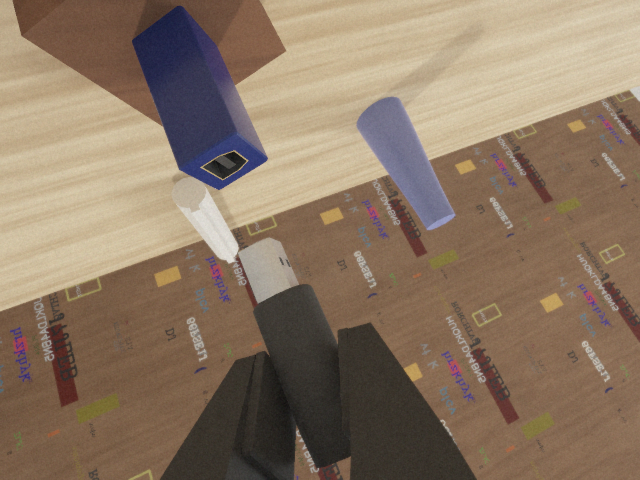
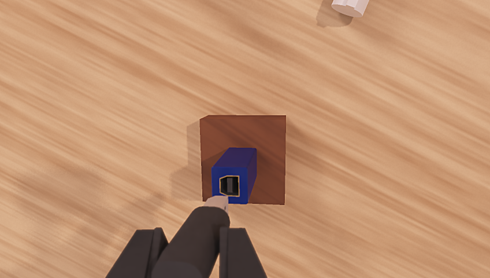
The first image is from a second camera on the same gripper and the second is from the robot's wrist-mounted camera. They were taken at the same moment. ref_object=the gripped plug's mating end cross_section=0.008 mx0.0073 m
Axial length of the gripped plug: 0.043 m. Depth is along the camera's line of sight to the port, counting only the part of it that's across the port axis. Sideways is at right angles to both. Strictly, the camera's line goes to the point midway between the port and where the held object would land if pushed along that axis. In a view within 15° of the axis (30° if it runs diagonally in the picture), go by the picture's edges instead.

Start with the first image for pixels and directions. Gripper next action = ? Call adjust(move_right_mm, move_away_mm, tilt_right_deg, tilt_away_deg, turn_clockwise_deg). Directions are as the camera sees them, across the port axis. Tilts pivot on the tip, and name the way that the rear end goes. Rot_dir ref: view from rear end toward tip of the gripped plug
adjust(0.0, 0.0, 0, 0, 0)

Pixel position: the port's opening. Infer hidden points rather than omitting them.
[226, 164]

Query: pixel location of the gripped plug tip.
[260, 246]

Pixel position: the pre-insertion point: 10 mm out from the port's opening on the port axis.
[241, 200]

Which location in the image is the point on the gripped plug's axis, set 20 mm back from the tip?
[296, 333]

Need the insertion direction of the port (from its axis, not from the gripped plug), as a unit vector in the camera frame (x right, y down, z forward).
[-0.41, -0.87, 0.29]

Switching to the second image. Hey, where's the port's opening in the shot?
[229, 185]

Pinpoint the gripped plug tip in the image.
[218, 206]

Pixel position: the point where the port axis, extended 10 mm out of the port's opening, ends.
[224, 194]

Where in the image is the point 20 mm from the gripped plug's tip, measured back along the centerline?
[203, 232]

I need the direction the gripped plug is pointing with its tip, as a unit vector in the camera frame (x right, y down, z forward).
[0.14, -0.19, 0.97]

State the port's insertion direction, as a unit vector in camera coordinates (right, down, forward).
[0.13, -0.19, 0.97]

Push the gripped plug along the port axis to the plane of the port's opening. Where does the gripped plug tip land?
[229, 185]

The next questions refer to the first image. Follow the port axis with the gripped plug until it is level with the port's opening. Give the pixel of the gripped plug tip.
[226, 164]

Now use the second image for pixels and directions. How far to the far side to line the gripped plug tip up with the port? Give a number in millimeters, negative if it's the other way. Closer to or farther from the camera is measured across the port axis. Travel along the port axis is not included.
0.0
